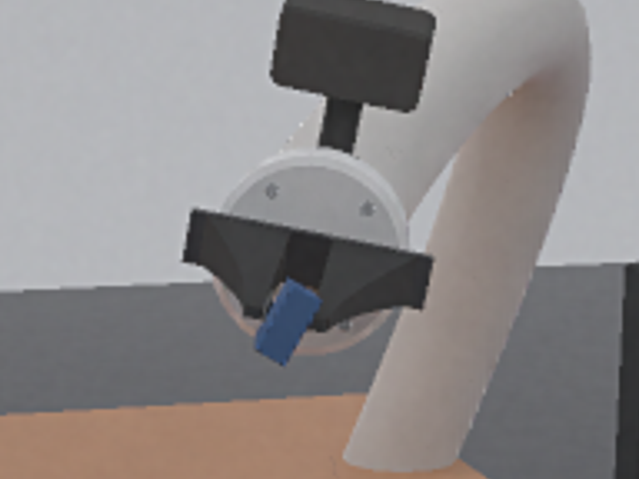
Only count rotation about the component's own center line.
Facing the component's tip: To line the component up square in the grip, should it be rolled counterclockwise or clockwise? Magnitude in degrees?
Counterclockwise, 19°

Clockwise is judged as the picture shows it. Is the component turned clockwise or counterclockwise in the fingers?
Clockwise

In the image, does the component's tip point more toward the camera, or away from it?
Toward
